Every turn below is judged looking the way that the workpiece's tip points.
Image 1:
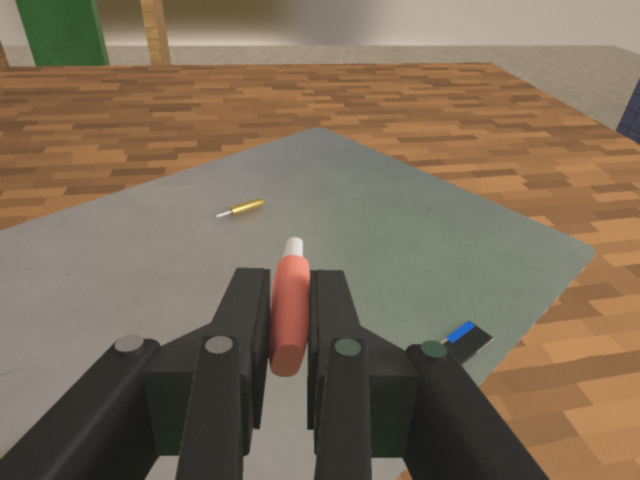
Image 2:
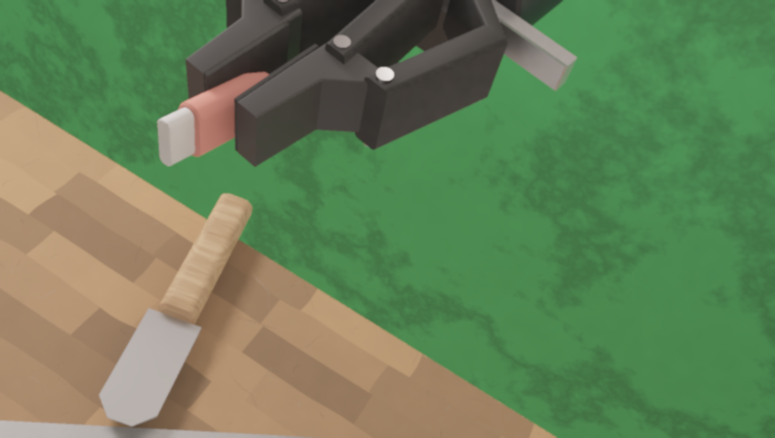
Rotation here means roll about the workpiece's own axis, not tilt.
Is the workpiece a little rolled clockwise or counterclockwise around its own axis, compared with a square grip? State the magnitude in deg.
clockwise, 11°
